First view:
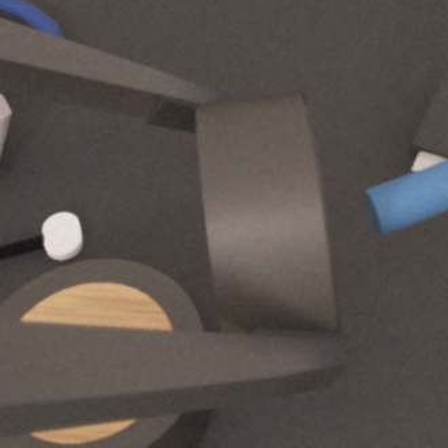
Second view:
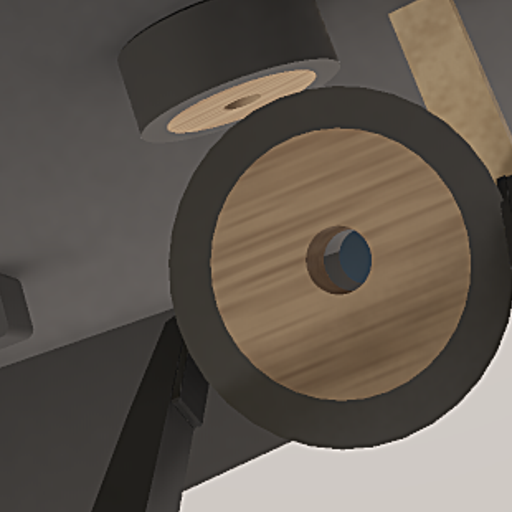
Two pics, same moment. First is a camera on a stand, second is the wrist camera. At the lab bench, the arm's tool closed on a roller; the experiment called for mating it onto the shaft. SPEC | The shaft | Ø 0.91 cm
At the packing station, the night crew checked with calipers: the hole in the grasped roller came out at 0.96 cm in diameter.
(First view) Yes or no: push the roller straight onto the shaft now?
No. Tilt the roller's rear end 12° down in the image and 7° towards the camera, pivoting on its leading end. Move the roller 1.3 mm down in the image. Then push it straight on.
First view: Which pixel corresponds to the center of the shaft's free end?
[372, 213]
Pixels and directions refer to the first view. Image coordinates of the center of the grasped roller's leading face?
[322, 224]
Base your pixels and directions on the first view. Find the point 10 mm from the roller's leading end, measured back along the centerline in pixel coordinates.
[268, 232]
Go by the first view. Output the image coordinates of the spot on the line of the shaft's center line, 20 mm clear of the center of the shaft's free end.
[272, 251]
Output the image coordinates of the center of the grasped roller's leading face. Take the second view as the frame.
[353, 259]
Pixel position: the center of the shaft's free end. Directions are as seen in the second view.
[364, 255]
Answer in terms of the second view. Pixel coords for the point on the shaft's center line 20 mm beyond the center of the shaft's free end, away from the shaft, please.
[322, 266]
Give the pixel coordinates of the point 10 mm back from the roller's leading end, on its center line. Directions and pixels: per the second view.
[346, 259]
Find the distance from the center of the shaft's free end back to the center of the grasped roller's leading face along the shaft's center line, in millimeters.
9.5
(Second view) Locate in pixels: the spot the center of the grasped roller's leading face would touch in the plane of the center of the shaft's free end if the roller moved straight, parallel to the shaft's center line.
[371, 255]
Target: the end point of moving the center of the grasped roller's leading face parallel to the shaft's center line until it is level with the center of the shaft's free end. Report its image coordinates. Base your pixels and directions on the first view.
[369, 207]
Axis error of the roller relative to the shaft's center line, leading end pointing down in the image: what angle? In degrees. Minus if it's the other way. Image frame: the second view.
1
